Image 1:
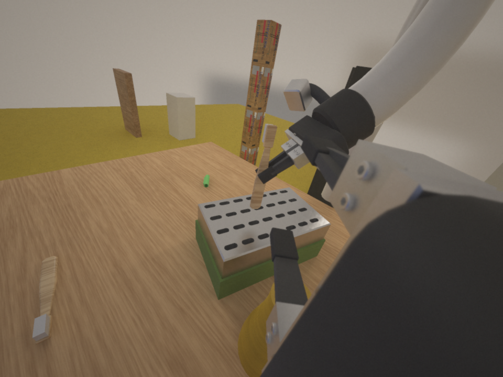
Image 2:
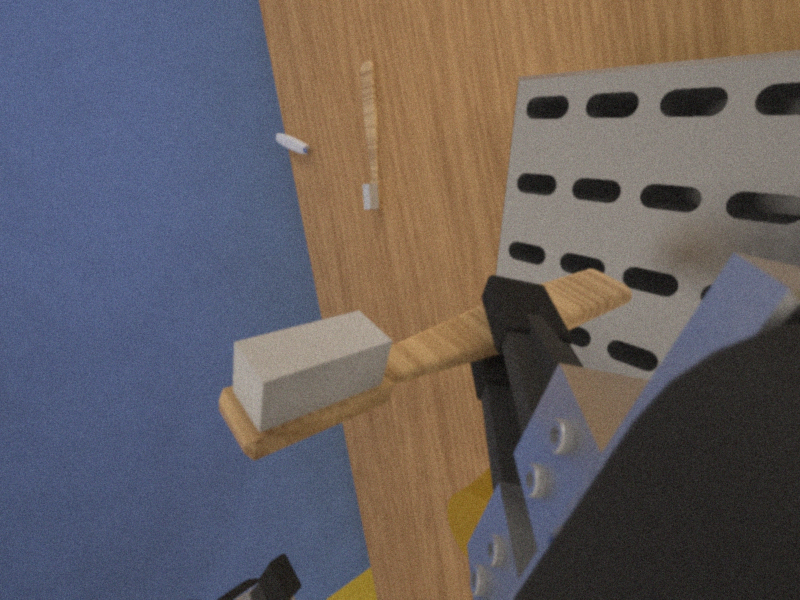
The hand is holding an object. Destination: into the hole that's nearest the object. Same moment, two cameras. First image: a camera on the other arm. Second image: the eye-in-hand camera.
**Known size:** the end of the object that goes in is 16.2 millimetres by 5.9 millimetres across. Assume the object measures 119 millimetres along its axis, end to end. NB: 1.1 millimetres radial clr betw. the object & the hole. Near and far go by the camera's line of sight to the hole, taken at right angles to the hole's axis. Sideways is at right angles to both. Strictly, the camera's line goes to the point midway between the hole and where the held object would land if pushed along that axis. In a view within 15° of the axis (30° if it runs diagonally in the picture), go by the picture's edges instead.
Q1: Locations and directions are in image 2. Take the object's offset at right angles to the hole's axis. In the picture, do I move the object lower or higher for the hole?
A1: Move it lower in the picture.
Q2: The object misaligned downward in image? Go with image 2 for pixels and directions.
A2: No
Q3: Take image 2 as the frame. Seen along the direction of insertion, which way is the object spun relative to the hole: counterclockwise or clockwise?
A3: It's spun clockwise.
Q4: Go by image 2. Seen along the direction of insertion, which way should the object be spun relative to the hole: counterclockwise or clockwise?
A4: It should be spun counterclockwise.
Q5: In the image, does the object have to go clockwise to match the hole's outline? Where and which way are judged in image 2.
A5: No.
